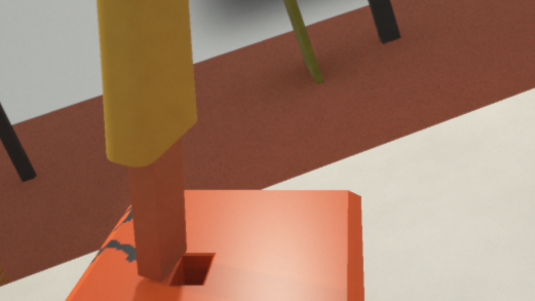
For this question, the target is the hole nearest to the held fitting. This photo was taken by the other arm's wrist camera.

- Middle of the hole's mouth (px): [191, 268]
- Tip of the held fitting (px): [163, 263]
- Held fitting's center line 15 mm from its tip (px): [153, 124]
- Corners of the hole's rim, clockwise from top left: [182, 254], [213, 253], [202, 284], [168, 284]
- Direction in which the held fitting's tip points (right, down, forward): [-0.11, 0.88, 0.46]
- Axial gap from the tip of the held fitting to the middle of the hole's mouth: 1 mm
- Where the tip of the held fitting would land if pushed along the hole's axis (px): [163, 268]
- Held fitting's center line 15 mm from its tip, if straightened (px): [149, 110]
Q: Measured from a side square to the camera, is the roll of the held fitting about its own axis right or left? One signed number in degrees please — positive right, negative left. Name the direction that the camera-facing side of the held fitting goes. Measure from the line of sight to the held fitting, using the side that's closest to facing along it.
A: -34
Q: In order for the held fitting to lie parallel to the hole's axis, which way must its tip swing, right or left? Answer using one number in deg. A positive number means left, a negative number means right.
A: -1
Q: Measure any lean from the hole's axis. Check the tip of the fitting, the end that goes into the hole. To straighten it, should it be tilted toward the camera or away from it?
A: Toward the camera
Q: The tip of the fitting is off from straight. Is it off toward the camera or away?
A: away
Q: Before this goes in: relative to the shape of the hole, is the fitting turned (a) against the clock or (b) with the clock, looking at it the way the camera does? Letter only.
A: b
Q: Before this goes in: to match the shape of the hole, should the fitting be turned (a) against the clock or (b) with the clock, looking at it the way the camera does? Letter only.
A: a
